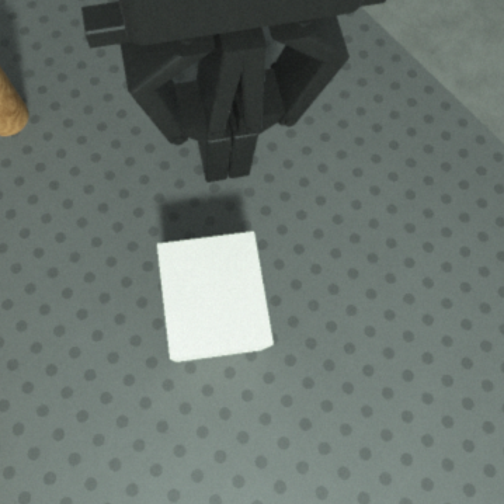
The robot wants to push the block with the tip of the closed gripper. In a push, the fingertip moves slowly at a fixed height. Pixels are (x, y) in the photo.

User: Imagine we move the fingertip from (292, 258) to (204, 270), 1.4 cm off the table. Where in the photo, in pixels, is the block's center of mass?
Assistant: (212, 300)

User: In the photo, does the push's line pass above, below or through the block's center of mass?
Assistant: Above it

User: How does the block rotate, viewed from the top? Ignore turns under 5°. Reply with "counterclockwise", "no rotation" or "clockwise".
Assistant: counterclockwise
